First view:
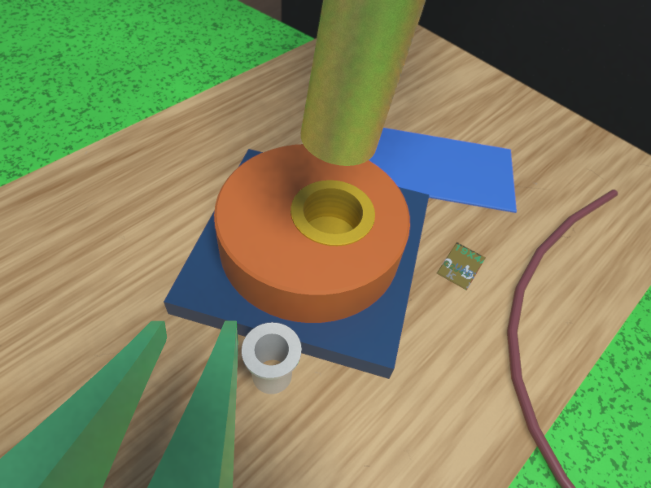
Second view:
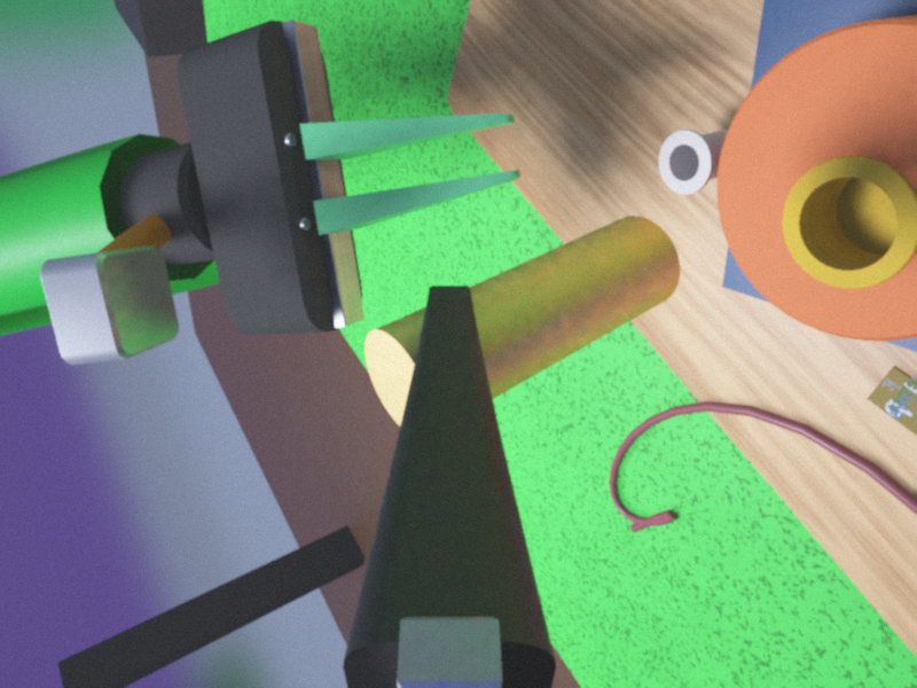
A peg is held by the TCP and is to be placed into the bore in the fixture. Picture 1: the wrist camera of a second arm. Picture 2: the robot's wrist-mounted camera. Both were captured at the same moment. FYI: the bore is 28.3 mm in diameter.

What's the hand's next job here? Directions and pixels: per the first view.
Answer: Tilt the peg's rear end 5 degrees to the left and 3 degrees toward the viewer, pivoting on its tip. Shift the peg 1.6 mm to the right and 22.6 mm away from the viewer. Then slide it straight in.
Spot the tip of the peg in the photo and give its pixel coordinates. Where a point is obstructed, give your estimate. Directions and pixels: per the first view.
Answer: [338, 139]
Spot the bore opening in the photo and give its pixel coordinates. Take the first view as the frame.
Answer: [333, 210]
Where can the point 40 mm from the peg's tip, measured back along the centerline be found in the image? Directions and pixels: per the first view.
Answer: [367, 26]
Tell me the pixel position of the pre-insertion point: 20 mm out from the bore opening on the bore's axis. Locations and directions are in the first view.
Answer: [337, 180]
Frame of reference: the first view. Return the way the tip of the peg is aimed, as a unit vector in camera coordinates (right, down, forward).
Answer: [-0.18, 0.62, 0.77]
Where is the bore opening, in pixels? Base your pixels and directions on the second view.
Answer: [845, 224]
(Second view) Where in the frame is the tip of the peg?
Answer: [640, 261]
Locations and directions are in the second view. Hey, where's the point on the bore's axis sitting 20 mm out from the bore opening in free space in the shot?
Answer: [807, 239]
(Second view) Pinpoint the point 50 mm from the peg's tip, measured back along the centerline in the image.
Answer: [507, 328]
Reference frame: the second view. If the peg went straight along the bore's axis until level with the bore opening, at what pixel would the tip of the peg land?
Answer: [773, 215]
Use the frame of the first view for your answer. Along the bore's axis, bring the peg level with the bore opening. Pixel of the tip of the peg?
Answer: [324, 248]
